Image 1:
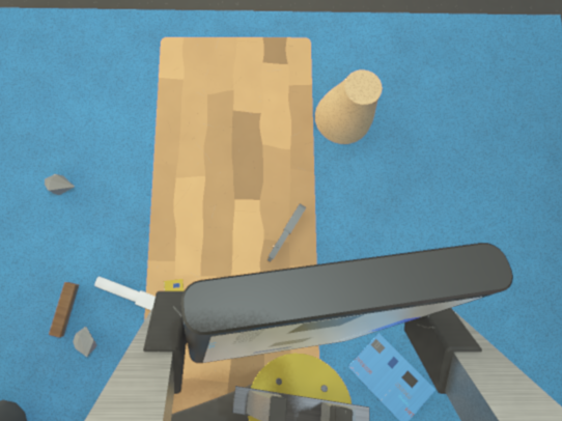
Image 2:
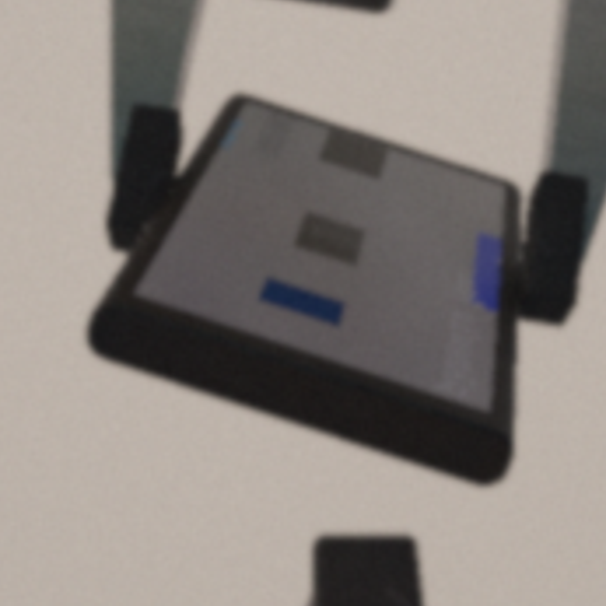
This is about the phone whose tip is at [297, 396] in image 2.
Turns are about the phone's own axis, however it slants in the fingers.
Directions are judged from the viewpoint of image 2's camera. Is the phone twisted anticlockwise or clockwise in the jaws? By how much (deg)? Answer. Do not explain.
clockwise, 8°
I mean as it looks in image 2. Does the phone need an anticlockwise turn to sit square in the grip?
yes
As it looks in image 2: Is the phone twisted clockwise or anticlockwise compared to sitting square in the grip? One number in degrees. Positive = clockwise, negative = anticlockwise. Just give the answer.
8
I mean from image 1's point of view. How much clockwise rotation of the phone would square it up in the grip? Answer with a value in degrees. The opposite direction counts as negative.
8
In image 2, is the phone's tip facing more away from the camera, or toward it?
toward
